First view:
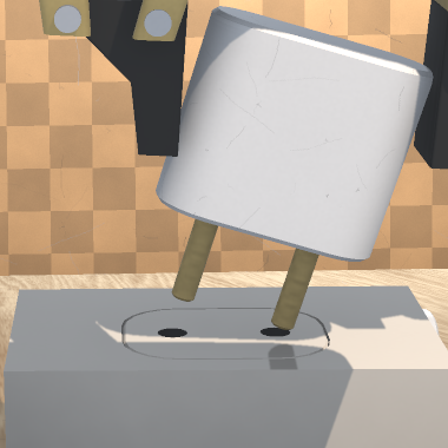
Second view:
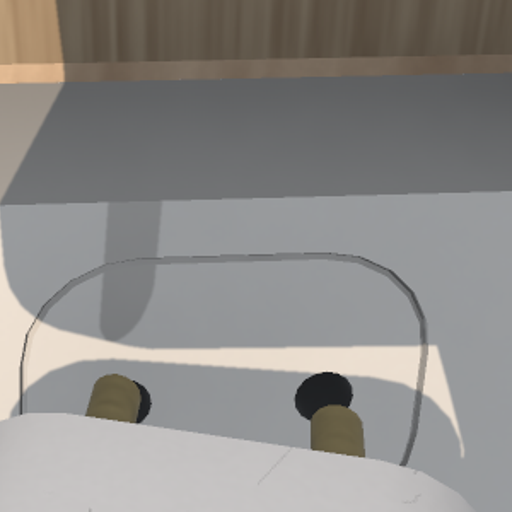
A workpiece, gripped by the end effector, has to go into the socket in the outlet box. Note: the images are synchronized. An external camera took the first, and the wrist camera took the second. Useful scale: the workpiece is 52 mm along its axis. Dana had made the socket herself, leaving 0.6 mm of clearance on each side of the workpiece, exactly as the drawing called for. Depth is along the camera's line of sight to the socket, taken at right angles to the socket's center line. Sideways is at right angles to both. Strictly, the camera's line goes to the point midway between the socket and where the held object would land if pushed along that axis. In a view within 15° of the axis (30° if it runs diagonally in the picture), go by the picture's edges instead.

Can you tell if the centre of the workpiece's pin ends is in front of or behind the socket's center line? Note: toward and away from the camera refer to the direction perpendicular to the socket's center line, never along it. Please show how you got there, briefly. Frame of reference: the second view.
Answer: The second view: tip at [224, 407], socket at [223, 401]
The first view: tip at [231, 312], socket at [223, 332]
Let g be the gap along the axis, d the offset away from the second view's camera, and s the offset to the right in the second view
s ≈ -0.1 mm
In the second view it looks 0.5 mm out along the axis: 0.62 g + 0.79 d = 0.5
In the first view it looks 3.7 mm out along the axis: 0.95 g + 0.28 d - 0.14 s = 3.7
Solving: g = 4.8 mm, d = -3.1 mm
So: In front
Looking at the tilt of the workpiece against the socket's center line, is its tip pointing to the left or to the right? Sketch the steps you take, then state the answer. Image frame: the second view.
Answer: Tip at [224, 407]
10 mm back along its center line: [217, 482]
If it were straight, that would be at [254, 483]
The difference has a component of 34.7 px to the left
At about 12.54 px/mm, that's 34.7 / 12.54 = 2.8 mm
Its tail end leans asin(2.8 / 10) = 16° that way, so its tip points to the right
So: Right
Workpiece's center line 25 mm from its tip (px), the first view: [274, 184]
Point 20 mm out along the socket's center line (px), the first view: [224, 228]
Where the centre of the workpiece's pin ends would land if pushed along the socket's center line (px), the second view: [211, 374]
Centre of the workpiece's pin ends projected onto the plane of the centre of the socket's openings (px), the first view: [231, 337]
